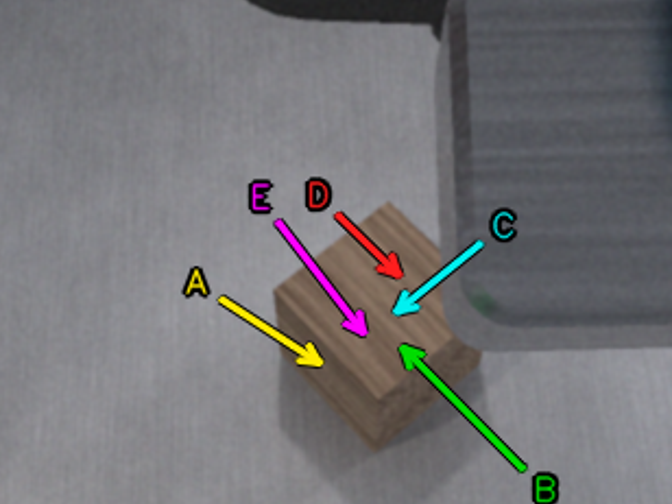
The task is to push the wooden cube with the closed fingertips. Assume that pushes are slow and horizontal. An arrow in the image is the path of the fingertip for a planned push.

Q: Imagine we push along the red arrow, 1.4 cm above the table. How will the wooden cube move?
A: It slides, and turns clockwise by about 25° (seen from above).
